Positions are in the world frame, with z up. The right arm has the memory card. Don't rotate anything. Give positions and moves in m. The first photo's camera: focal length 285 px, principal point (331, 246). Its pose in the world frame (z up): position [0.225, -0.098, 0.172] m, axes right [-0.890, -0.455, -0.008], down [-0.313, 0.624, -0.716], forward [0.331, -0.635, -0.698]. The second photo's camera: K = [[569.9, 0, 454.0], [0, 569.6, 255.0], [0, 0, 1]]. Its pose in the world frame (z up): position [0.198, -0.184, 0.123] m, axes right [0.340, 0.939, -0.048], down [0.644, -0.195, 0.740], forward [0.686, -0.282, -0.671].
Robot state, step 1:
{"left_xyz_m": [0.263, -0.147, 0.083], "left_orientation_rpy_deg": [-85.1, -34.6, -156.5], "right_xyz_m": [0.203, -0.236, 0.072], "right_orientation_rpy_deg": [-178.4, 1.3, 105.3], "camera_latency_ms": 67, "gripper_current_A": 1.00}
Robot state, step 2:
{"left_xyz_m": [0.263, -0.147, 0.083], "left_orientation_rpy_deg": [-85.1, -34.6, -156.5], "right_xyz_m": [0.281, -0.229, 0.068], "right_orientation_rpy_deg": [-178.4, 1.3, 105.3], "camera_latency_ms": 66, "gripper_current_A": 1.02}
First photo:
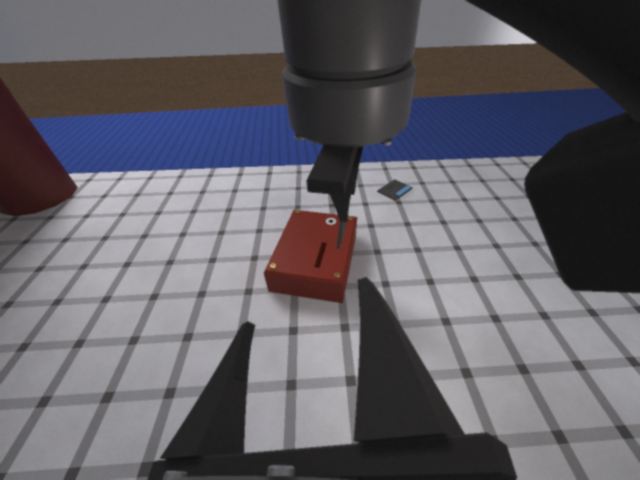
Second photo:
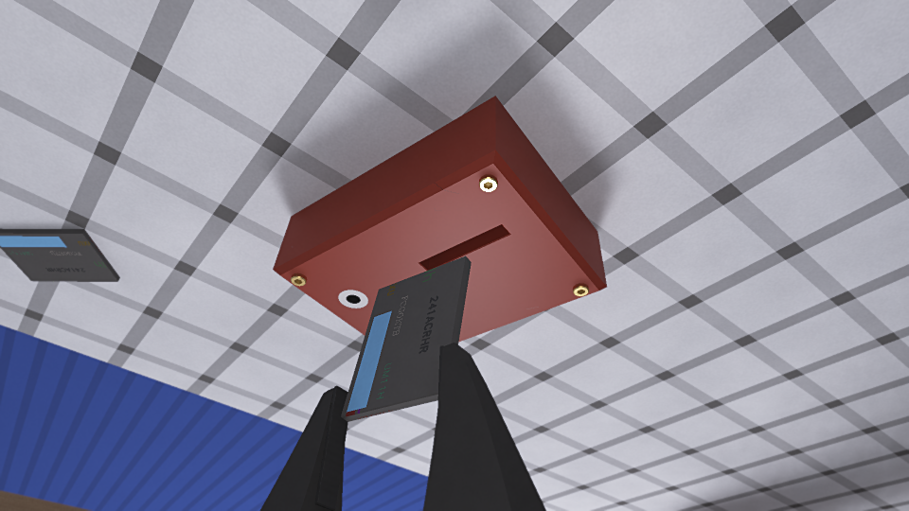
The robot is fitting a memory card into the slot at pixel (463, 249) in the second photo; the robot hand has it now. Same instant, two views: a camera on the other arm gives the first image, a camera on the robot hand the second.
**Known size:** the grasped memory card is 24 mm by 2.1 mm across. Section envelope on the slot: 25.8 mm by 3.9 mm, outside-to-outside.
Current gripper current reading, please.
1.02 A
